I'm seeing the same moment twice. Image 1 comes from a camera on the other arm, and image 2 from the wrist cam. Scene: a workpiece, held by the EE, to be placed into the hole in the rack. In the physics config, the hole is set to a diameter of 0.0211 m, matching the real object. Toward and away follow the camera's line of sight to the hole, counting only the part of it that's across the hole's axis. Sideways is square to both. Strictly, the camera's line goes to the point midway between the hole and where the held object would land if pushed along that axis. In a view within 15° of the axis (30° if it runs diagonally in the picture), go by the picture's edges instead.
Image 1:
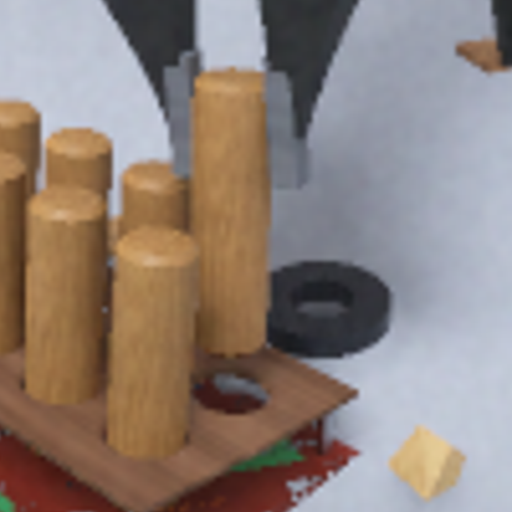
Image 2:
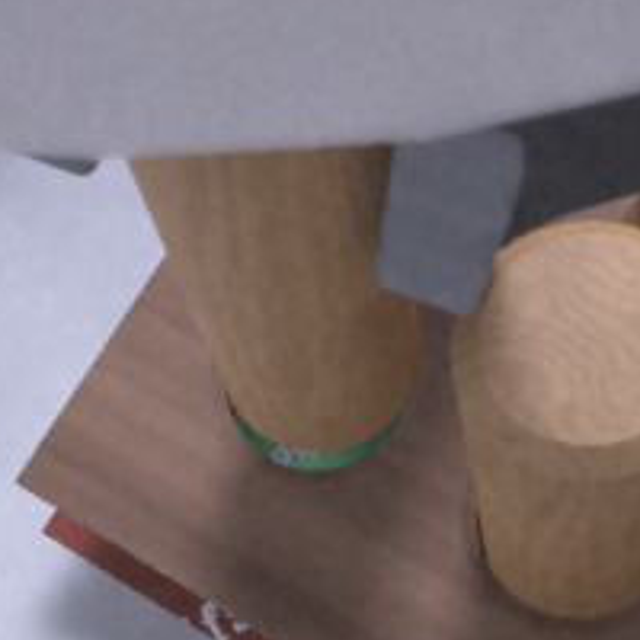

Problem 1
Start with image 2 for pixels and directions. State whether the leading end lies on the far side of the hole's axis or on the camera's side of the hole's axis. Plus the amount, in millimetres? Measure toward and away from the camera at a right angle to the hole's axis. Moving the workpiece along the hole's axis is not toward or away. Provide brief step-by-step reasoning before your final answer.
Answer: Image 2: leading end at [320, 361], hole at [317, 375]
Image 1: leading end at [229, 344], hole at [231, 390]
Let g be the gap along the axis, d the offset away from image 2's camera, and s the offset to the right in image 2
s ≈ 0.9 mm
In image 2 it looks 1.1 mm out along the axis: 0.36 g + 0.93 d - 0.01 s = 1.1
In image 1 it looks 12.3 mm out along the axis: 0.86 g - 0.5 d - 0.13 s = 12.3
Solving: g = 12.4 mm, d = -3.6 mm
Final answer: 3.6 mm to the camera's side

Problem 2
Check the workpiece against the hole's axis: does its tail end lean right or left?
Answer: right

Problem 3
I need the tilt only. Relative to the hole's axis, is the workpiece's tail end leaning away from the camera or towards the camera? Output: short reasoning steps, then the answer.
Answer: If it were straight, the workpiece would be seen about 21° from end-on
It's seen about 19° from end-on
Its tail end leans 21 - 19 = 2° towards the camera, so its leading end points away from the camera
Final answer: towards
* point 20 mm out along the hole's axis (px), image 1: [237, 325]
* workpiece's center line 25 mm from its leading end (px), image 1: [230, 258]
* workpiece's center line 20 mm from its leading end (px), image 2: [305, 291]
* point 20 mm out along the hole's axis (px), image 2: [287, 308]
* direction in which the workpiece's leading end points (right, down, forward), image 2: [0.09, 0.28, 0.96]
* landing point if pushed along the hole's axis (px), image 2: [336, 399]
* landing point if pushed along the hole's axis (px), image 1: [225, 383]

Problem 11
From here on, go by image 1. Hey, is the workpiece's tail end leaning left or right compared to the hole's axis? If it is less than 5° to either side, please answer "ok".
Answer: ok
